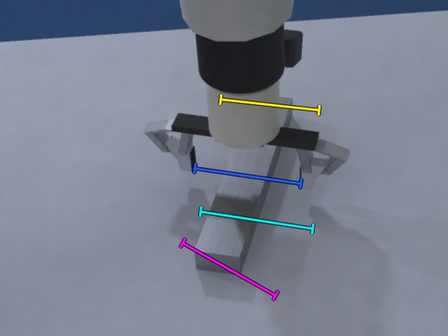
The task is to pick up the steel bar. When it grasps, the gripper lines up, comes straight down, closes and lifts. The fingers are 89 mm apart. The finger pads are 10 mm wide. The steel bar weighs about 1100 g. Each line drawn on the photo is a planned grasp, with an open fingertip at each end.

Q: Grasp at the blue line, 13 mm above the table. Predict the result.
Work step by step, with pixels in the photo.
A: Open fingertips: (194, 168) and (300, 183)
Way in: clear.
The fingers overlap it by 7 mm from their tips.
Width at the pads: 33 mm
Once gripped, the pads press on it head-on.
Weight: about 1100 g
Center of mass: (248, 176), 3 mm horizontally from the middle of where it's gripped
The pads can hold that.
Answer: It's held firmly, and lifts cleanly.
